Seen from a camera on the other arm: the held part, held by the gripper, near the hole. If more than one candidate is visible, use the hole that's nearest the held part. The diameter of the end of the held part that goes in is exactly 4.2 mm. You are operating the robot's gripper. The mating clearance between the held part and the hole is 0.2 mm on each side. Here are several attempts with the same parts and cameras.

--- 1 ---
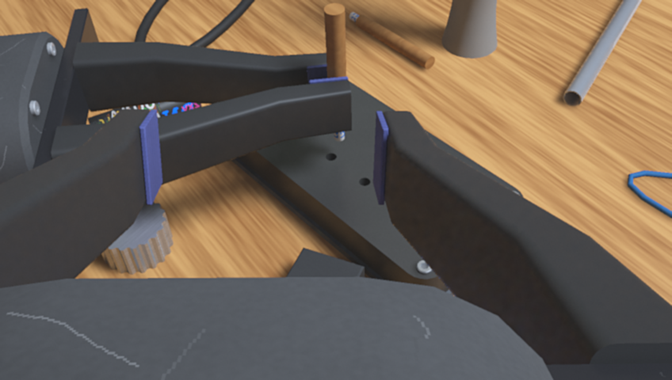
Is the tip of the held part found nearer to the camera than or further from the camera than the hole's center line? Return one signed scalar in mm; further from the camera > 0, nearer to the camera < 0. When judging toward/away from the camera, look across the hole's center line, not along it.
1.6
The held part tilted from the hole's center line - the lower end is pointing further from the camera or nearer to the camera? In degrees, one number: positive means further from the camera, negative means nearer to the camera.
1.7
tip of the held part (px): (339, 138)
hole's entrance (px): (331, 156)
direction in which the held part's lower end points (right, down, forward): [0.03, 0.67, 0.74]

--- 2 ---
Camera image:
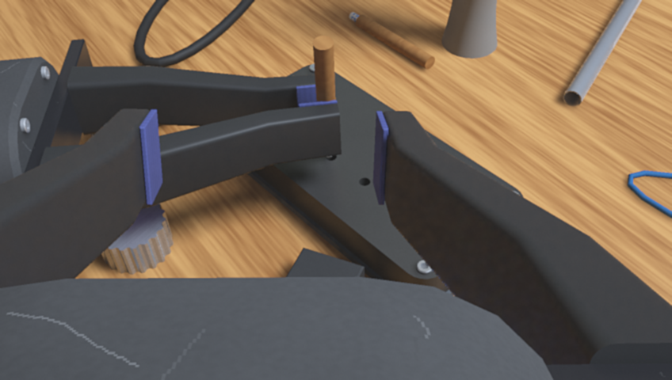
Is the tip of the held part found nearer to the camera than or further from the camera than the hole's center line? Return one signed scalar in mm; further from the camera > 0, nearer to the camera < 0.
0.4
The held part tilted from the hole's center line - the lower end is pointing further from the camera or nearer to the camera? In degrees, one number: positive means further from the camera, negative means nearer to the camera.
8.3
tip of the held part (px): (328, 153)
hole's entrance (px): (331, 156)
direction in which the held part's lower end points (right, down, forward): [0.02, 0.58, 0.81]

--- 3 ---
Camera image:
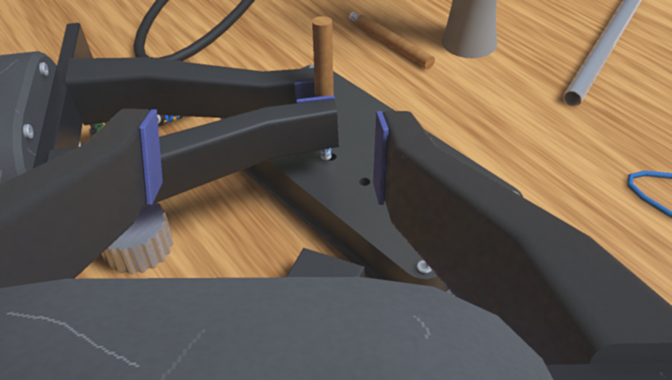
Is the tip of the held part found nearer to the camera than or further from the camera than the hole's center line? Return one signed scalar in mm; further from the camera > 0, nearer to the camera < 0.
-1.3
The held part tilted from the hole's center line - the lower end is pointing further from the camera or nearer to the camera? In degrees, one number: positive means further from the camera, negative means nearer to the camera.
-6.0
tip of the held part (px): (325, 156)
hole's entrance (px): (331, 156)
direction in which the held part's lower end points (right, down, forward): [0.01, 0.77, 0.64]

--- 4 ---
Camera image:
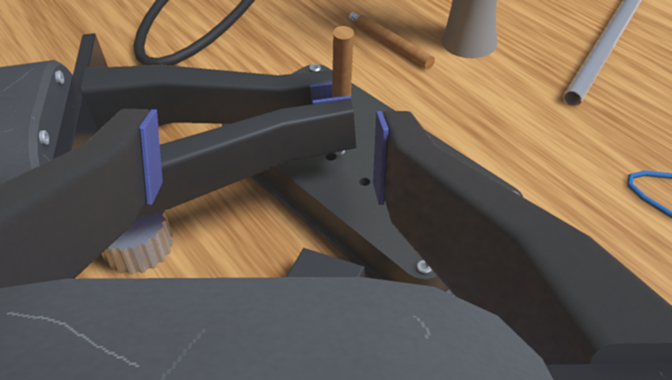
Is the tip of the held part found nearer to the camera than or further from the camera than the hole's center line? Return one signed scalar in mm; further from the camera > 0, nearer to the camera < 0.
0.2
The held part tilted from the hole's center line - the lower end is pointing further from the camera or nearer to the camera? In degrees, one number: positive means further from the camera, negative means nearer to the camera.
5.0
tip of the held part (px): (339, 151)
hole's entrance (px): (331, 156)
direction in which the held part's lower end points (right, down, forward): [-0.02, 0.63, 0.78]

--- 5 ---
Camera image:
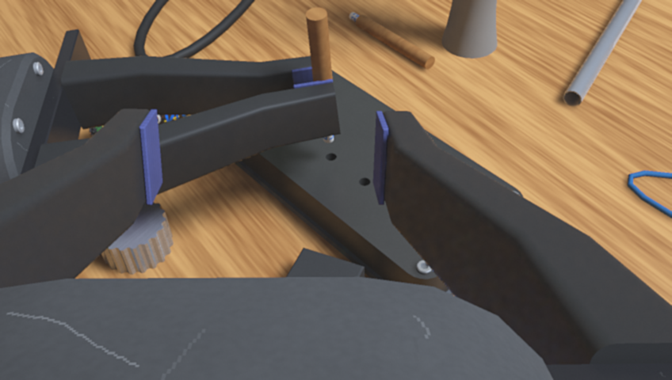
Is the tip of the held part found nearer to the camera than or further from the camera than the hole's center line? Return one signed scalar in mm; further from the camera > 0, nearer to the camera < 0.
-1.1
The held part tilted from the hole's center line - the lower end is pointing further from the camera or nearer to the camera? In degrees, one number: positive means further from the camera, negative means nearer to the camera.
4.2
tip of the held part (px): (328, 139)
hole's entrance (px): (331, 156)
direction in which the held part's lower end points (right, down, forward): [0.06, 0.64, 0.77]

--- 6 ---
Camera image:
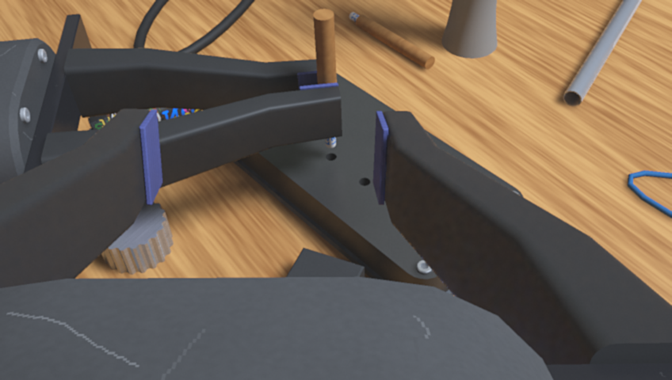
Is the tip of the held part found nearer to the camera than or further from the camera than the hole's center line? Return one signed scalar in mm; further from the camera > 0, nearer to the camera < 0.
0.0
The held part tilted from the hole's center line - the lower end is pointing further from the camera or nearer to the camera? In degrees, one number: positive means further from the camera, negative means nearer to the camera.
0.0
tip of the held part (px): (330, 144)
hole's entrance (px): (331, 156)
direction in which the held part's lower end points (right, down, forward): [0.03, 0.69, 0.72]

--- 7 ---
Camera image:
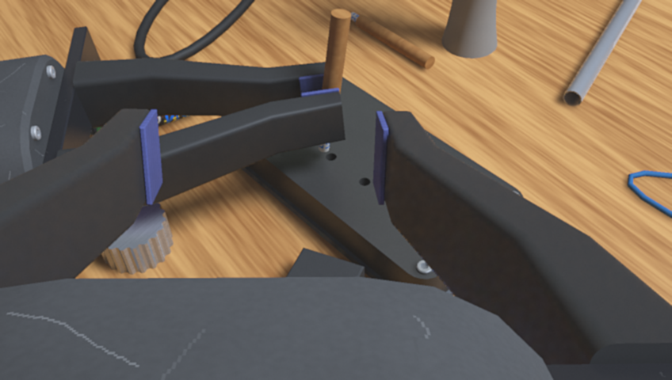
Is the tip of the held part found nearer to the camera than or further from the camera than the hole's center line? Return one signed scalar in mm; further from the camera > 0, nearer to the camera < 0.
0.3
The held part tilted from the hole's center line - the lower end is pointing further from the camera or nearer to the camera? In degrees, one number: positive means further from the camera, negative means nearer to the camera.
-4.8
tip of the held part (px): (323, 149)
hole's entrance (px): (331, 156)
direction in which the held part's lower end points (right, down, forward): [-0.11, 0.75, 0.65]
